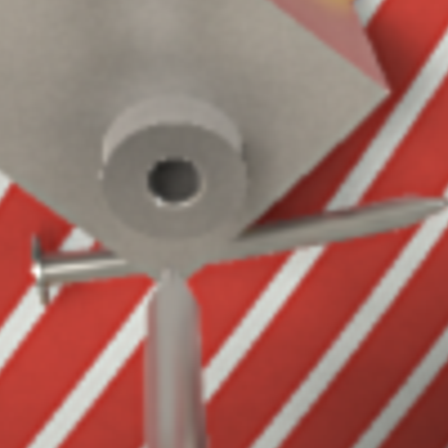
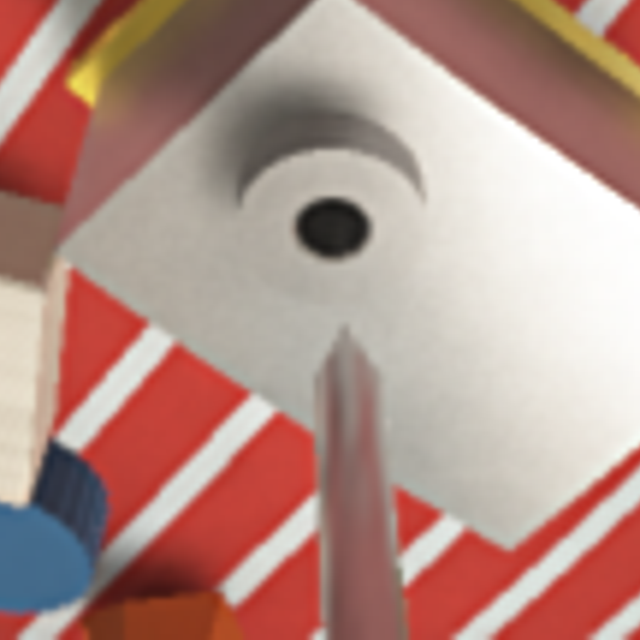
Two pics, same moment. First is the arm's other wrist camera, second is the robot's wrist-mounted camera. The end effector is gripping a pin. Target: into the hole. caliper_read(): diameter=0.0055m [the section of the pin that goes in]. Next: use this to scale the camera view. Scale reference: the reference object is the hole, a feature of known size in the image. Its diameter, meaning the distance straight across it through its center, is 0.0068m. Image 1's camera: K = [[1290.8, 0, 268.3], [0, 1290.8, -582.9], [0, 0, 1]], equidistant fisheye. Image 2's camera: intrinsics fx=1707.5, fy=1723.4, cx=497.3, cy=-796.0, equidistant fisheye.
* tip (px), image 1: (171, 266)
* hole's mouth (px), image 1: (174, 183)
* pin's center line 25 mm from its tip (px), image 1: (175, 407)
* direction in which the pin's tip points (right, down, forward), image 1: [-0.08, 0.03, 1.00]
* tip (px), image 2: (345, 329)
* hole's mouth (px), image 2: (332, 230)
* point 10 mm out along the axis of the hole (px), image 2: (333, 286)
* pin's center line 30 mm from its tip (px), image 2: (359, 555)
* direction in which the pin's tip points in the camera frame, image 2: [-0.11, 0.05, 0.99]
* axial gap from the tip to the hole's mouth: 18 mm
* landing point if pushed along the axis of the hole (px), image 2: (342, 224)
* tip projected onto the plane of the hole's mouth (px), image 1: (167, 187)
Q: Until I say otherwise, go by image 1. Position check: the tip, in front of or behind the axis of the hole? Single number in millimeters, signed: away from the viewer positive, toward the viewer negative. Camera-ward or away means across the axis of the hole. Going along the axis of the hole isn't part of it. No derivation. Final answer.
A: 1
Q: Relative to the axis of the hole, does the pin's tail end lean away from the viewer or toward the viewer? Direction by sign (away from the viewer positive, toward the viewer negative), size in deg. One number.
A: 1
